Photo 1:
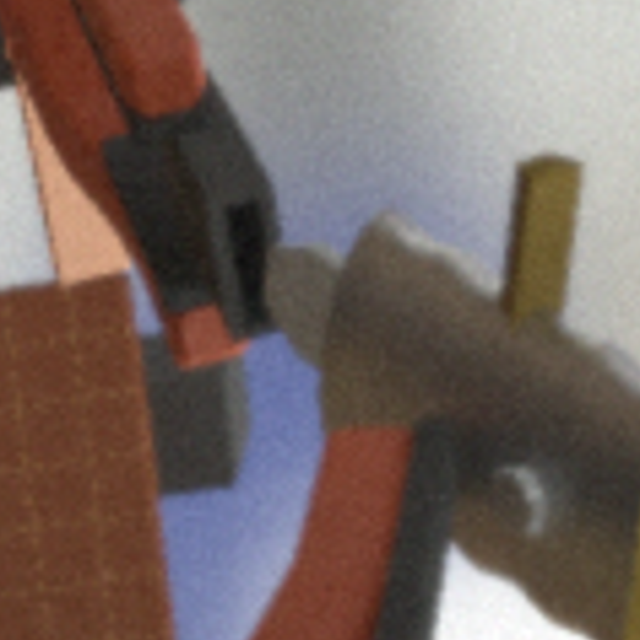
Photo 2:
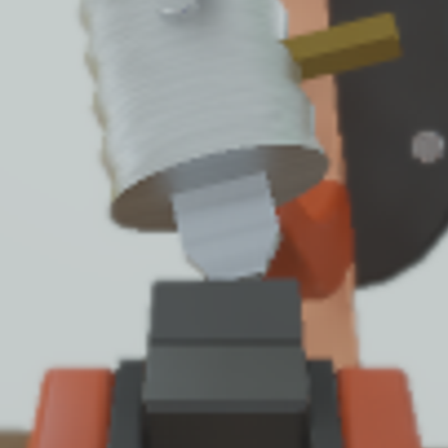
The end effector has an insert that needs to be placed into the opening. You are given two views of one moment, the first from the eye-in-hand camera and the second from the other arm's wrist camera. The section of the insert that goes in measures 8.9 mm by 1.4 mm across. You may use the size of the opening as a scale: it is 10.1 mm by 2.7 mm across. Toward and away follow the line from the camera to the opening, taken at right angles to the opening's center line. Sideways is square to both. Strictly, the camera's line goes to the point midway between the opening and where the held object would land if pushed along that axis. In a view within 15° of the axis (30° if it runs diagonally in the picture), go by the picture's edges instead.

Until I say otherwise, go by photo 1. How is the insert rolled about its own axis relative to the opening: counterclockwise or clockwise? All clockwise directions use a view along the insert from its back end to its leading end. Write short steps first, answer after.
Across its leading end, its midline runs from [268, 298] to [273, 246]
Matched to the opening, that would run from [273, 296] to [268, 249]
So it's rolled about 13° clockwise
So: Clockwise
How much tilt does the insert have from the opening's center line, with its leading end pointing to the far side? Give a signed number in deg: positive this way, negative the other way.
-15
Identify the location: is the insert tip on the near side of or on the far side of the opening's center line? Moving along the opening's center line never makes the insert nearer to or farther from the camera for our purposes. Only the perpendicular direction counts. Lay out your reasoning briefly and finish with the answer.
Photo 1: leading end at [270, 273], opening at [252, 262]
Photo 2: leading end at [239, 280], opening at [225, 307]
Let g be the gap along the axis, d the offset away from photo 1's camera, and s the offset to the right in photo 1
s ≈ 0.9 mm
In photo 1 it looks 1.3 mm out along the axis: 0.47 g + 0.88 d = 1.3
In photo 2 it looks 1.2 mm across the axis (right is positive): -0.97 d + 0.25 s = 1.2
Solving: g = 4.6 mm, d = -1.0 mm
So: Near side
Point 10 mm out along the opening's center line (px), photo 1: [281, 321]
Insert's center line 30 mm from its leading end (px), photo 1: [547, 461]
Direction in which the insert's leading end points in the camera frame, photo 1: [-0.70, -0.29, 0.65]
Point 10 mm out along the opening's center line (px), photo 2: [225, 264]
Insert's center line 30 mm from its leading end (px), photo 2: [191, 63]
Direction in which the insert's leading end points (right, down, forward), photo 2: [0.15, 0.56, -0.81]
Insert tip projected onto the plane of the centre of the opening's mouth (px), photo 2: [240, 301]
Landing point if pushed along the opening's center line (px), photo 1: [257, 246]
